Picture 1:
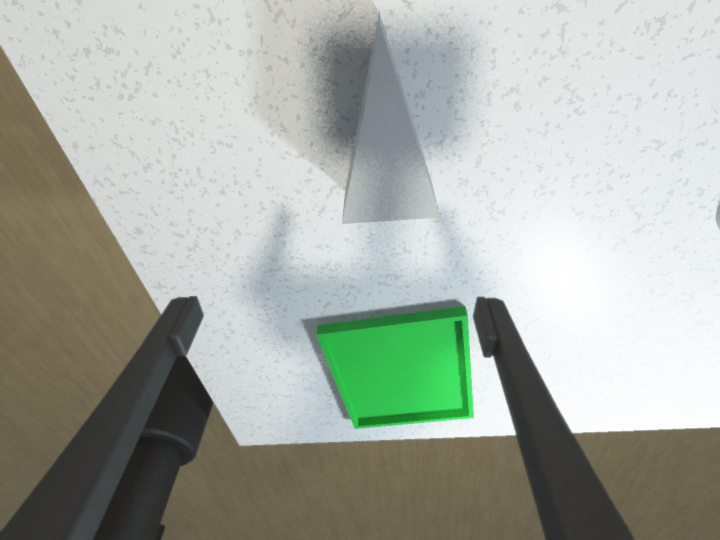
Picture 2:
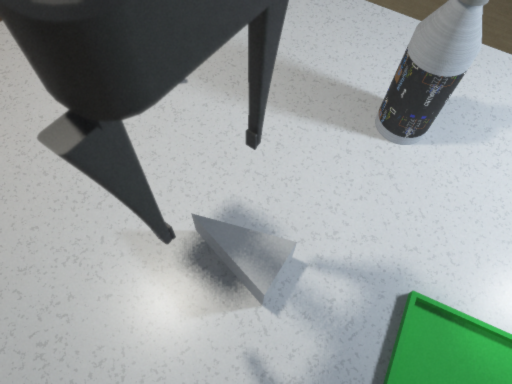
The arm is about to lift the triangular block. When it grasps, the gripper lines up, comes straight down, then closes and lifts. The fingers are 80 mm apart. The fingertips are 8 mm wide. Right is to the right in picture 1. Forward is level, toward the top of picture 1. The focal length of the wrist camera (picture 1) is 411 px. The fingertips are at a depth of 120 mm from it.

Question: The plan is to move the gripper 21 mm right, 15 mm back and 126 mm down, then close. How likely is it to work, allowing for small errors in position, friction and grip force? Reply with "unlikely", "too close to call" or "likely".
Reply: too close to call
